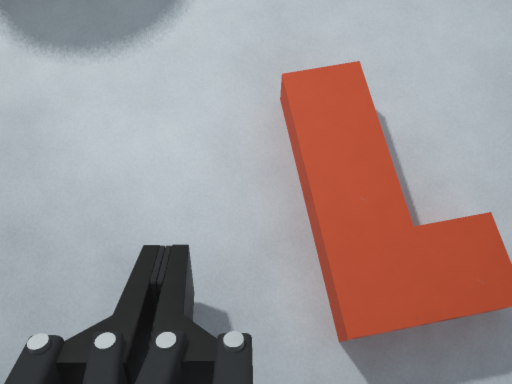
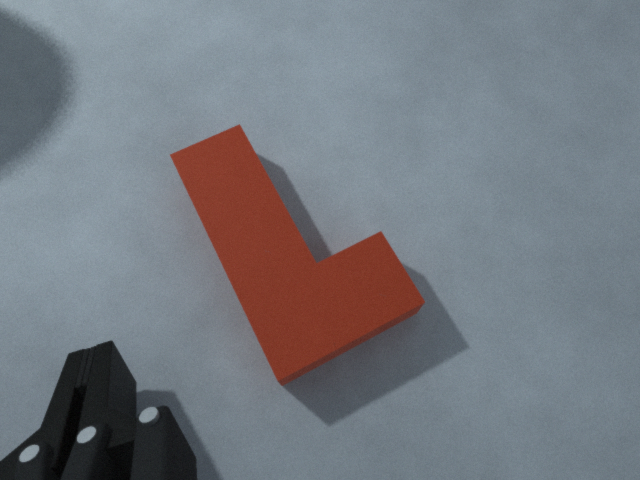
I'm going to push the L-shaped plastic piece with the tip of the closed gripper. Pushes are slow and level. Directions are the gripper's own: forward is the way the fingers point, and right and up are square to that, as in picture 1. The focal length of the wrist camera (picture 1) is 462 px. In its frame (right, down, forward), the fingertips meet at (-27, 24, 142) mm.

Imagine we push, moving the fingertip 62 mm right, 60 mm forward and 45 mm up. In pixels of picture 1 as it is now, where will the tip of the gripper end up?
(351, 64)

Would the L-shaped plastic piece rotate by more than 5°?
Yes.
